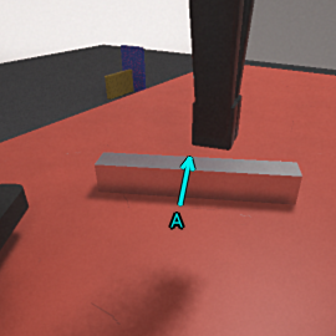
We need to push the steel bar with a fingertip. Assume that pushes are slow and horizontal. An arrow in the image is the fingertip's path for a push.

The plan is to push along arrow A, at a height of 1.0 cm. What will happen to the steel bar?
It slides, and turns clockwise by about 25° (seen from above).
